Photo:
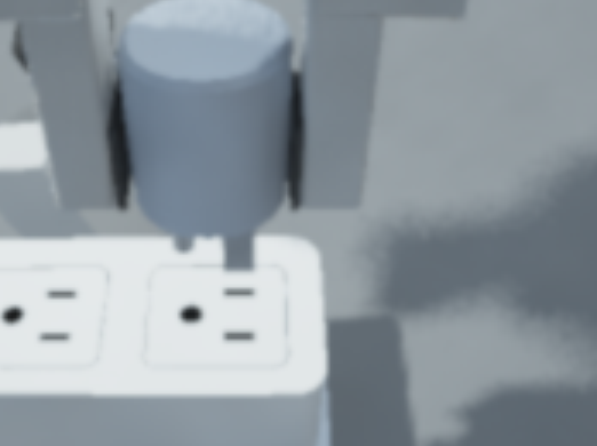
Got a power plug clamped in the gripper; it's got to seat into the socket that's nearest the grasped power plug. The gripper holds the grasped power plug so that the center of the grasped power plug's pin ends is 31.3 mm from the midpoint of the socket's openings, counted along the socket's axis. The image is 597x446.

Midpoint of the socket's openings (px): (217, 314)
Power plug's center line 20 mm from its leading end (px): (210, 171)
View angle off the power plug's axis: 43 degrees
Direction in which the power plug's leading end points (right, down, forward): [-0.01, 0.62, 0.79]
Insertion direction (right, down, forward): [0.00, 0.62, 0.78]
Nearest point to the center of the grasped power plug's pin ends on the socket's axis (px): (211, 218)
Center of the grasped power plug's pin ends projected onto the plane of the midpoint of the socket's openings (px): (219, 341)
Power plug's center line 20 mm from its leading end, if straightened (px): (209, 171)
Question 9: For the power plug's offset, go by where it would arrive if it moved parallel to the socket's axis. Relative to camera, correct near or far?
Far
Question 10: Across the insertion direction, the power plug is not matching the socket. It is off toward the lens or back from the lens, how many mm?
Toward the lens, 7.8 mm.
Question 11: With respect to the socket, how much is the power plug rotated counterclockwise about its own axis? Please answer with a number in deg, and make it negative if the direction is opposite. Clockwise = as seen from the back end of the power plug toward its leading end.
0
